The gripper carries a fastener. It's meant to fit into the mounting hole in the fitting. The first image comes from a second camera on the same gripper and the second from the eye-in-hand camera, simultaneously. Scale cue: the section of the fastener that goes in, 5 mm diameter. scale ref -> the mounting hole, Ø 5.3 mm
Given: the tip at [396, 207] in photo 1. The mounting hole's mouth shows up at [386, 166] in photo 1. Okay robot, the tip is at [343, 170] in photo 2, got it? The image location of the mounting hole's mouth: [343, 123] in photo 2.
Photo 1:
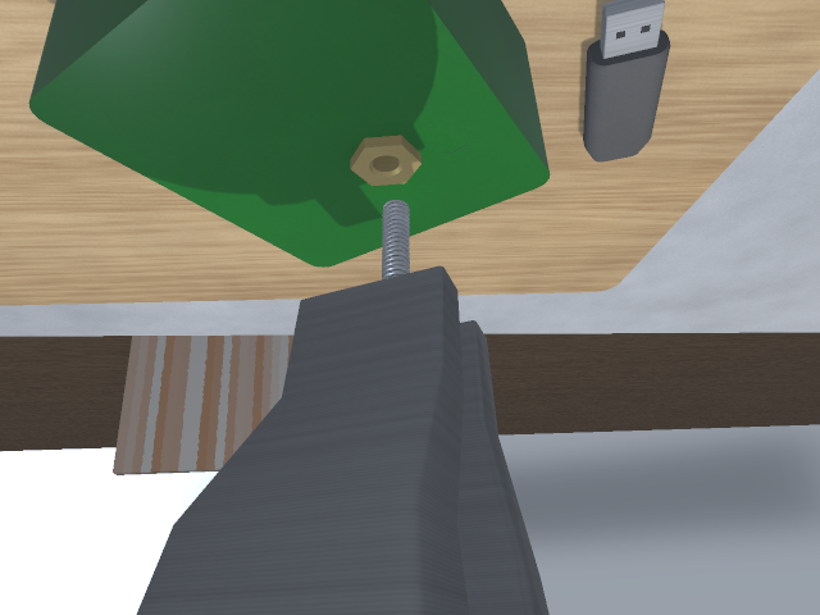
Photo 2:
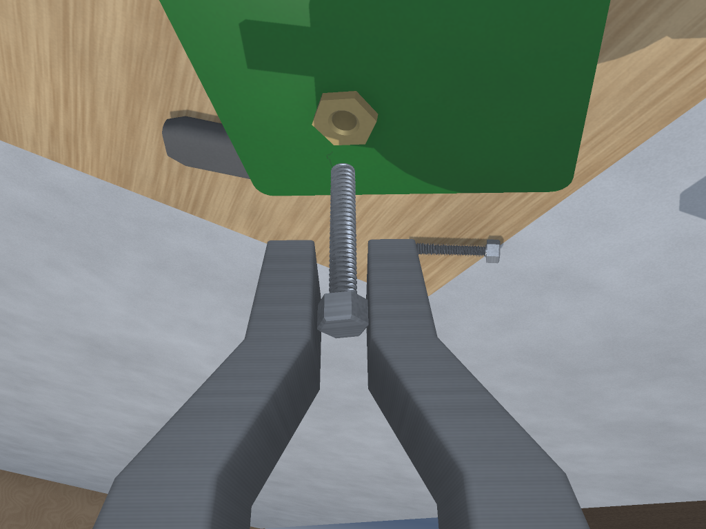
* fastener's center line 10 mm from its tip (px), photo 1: [395, 250]
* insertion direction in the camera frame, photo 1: [-0.06, -0.92, 0.40]
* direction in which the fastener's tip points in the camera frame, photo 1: [-0.01, -0.84, 0.54]
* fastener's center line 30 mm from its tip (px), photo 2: [342, 302]
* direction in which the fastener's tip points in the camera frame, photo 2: [-0.01, -0.84, 0.54]
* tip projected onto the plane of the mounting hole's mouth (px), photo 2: [351, 132]
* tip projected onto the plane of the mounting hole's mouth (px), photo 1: [393, 158]

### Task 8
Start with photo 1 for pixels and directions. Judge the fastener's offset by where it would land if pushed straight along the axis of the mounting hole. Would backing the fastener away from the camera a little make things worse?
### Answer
No

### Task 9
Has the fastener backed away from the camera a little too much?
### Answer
No

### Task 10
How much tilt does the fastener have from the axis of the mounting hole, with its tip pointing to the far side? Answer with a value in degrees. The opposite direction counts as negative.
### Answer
9.1

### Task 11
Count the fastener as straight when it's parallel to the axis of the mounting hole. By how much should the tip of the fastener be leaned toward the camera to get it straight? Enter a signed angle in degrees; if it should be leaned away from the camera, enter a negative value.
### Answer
9.1°
